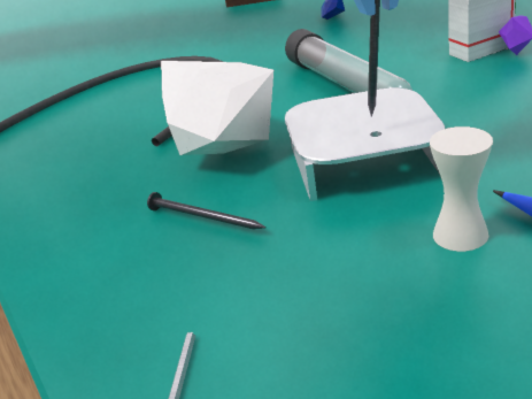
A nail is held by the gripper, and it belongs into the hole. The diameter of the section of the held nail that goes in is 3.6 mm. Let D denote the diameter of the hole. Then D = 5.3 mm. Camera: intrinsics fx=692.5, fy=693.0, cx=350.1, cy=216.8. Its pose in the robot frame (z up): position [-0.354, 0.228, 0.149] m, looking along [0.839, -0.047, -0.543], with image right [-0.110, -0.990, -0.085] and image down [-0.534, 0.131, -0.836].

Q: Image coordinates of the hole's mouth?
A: [375, 134]

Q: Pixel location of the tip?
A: [371, 116]

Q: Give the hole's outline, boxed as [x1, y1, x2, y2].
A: [369, 131, 382, 136]

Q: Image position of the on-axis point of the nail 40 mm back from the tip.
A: [374, 19]

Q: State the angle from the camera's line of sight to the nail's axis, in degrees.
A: 69 deg

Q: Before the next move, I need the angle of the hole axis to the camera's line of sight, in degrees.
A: 64 deg

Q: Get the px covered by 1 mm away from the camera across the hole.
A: 1.1

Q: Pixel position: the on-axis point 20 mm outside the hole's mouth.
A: [372, 89]

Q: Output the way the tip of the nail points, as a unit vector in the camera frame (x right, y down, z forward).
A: [-0.02, 0.87, 0.49]

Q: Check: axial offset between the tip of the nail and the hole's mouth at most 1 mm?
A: No

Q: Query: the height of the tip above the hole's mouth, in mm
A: 7.1 mm

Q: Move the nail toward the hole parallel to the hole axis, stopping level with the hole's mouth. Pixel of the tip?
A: [372, 132]

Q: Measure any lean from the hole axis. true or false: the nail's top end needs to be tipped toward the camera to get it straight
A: true

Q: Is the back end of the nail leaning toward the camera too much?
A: No

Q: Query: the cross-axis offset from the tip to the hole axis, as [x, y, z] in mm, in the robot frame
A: [-2.0, -1.1, 0.0]

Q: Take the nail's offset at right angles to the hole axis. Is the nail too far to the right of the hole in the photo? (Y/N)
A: N

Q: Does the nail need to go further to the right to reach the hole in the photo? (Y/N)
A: Y

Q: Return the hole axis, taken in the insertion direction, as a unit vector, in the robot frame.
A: [0.00, 0.00, -1.00]

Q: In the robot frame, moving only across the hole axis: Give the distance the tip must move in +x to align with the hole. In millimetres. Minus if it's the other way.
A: -2.0

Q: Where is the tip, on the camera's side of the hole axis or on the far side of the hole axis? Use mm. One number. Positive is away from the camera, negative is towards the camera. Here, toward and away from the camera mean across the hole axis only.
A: +1.9

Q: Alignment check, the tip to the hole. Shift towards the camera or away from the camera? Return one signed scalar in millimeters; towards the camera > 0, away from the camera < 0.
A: +1.9

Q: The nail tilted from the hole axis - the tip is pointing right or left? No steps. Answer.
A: Left

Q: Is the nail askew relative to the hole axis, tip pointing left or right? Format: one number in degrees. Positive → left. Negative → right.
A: +6
